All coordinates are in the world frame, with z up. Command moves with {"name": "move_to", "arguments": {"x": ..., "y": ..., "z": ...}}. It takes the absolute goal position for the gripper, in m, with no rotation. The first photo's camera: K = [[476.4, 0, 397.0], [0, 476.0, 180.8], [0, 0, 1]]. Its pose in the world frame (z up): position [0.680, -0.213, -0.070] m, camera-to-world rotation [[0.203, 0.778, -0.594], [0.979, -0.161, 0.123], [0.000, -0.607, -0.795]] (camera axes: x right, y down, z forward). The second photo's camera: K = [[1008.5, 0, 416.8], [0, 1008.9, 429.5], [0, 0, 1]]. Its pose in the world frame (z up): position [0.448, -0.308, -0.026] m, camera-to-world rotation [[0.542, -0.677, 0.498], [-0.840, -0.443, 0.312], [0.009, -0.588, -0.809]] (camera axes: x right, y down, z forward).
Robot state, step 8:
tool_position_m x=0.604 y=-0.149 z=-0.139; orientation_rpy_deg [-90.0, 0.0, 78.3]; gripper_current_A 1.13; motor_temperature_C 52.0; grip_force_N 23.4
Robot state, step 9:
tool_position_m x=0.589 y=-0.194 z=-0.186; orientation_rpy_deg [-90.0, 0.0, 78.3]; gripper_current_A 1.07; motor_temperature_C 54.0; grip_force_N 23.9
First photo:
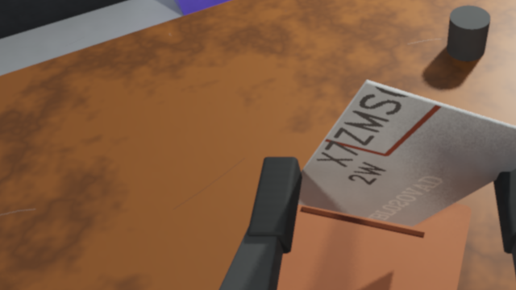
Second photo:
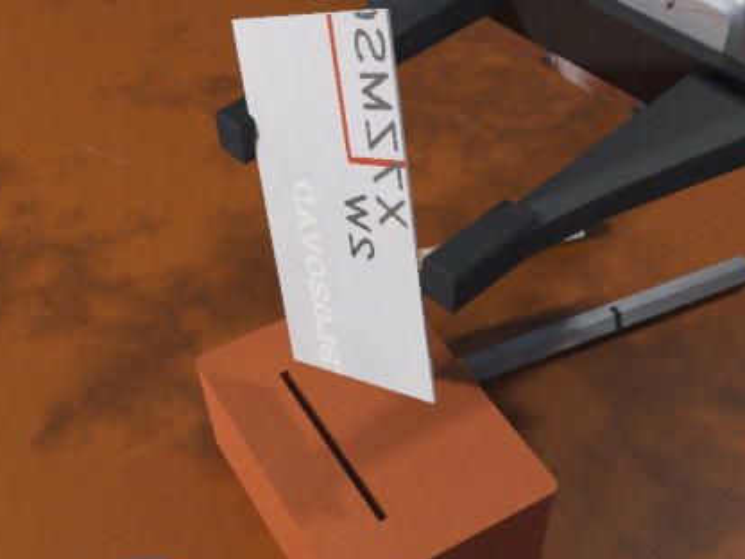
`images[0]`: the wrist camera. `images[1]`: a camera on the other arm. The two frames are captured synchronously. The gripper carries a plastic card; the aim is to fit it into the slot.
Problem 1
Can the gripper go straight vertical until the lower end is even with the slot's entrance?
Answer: {"name": "move_to", "arguments": {"x": 0.589, "y": -0.194, "z": -0.206}}
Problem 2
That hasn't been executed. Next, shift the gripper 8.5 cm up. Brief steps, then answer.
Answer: Now at x=0.589 y=-0.194 z=-0.186
Move by x=0.000 y=0.000 z=0.085
x: 0.589 + 0.000 = 0.589
y: -0.194 + 0.000 = -0.194
z: -0.186 + 0.085 = -0.101
Answer: {"name": "move_to", "arguments": {"x": 0.589, "y": -0.194, "z": -0.101}}
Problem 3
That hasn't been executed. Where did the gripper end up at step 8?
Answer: x=0.604 y=-0.149 z=-0.139
